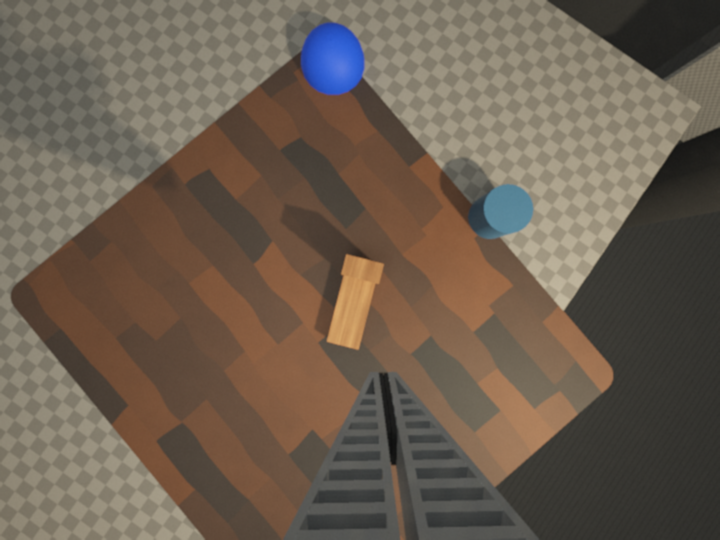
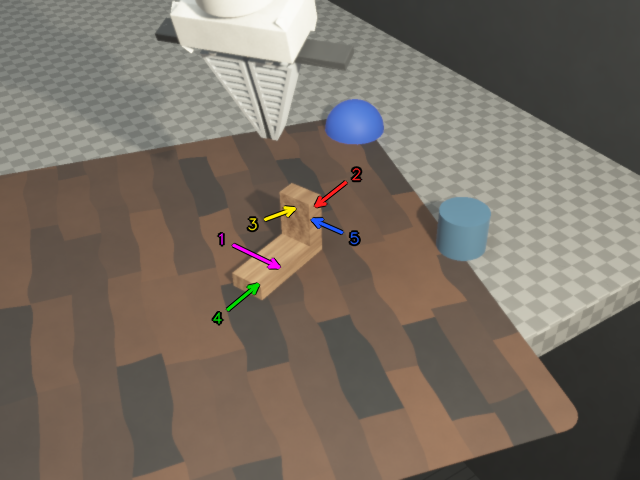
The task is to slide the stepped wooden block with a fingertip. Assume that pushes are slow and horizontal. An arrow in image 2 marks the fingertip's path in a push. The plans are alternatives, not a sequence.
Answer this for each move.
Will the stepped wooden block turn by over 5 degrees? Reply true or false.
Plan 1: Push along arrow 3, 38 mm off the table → true
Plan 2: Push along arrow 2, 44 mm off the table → true
